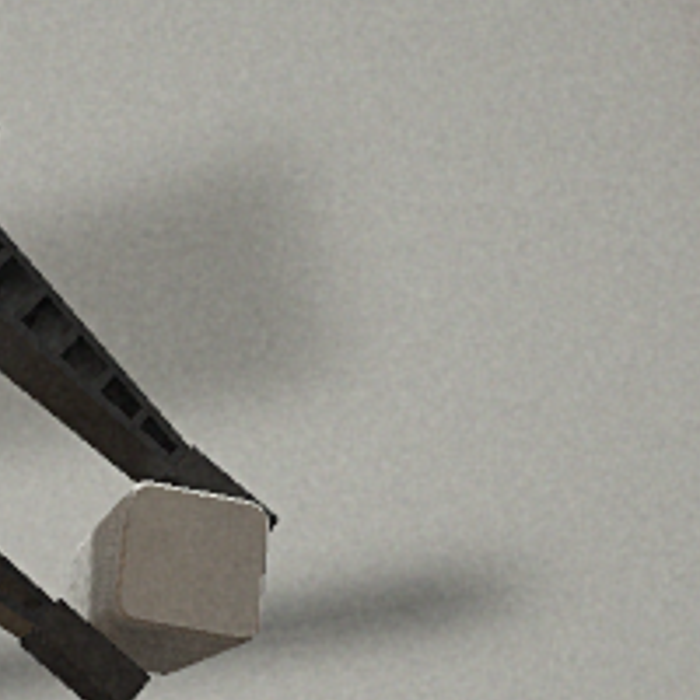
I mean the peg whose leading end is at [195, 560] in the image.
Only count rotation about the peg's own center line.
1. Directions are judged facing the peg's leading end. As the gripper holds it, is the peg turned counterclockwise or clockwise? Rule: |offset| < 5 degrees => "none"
Counterclockwise

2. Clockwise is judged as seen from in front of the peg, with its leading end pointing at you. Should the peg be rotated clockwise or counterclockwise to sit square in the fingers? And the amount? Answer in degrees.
Clockwise, 32 degrees

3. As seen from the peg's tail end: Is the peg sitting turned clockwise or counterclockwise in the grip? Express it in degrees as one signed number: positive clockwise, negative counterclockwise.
32
